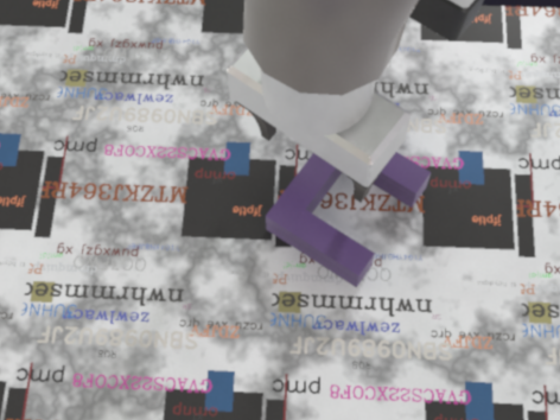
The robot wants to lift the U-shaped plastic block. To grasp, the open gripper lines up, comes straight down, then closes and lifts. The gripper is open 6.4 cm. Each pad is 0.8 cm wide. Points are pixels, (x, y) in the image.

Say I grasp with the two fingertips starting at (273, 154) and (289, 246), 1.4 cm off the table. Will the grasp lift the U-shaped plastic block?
No
